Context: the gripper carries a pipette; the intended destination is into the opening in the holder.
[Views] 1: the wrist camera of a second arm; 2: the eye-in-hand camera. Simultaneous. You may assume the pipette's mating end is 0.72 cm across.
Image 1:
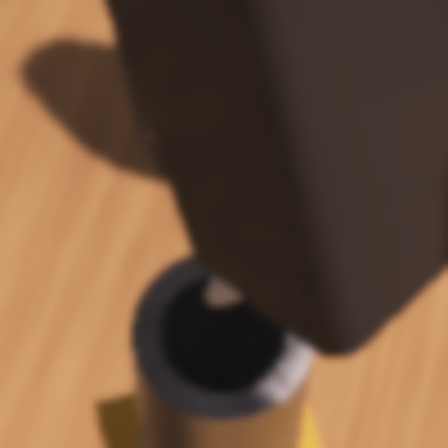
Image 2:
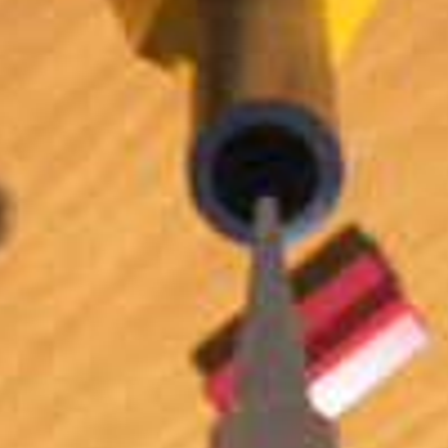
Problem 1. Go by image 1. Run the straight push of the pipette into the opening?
No. Swing the pipette's back end 12° left and 12° to the far side, pivoting on its tip. Then guide it straight in.
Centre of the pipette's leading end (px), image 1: [216, 295]
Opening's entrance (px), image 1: [222, 333]
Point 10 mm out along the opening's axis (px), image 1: [223, 280]
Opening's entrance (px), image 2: [265, 176]
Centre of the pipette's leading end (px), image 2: [266, 202]
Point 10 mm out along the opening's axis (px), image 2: [267, 235]
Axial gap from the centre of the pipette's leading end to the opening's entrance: 6 mm
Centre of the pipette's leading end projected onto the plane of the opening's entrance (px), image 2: [265, 168]
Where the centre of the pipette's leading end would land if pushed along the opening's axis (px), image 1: [215, 327]
